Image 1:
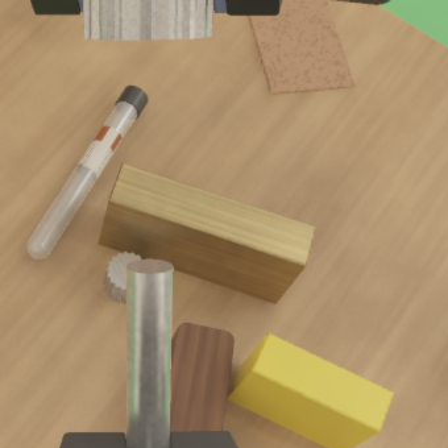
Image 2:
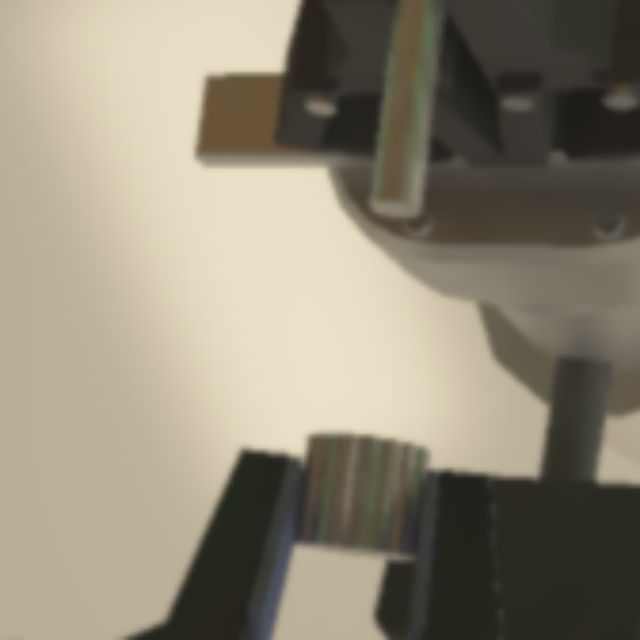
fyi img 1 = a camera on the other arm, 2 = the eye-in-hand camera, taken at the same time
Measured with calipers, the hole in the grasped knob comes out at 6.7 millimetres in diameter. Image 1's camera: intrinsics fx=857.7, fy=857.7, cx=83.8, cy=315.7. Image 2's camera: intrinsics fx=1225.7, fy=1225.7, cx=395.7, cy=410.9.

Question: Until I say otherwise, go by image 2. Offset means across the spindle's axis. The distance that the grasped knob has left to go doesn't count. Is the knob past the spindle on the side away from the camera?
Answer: Yes
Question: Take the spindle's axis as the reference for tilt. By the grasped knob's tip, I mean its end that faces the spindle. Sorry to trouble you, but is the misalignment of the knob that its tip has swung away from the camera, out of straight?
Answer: Yes
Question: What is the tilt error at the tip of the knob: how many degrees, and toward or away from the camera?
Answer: 2° away from the camera
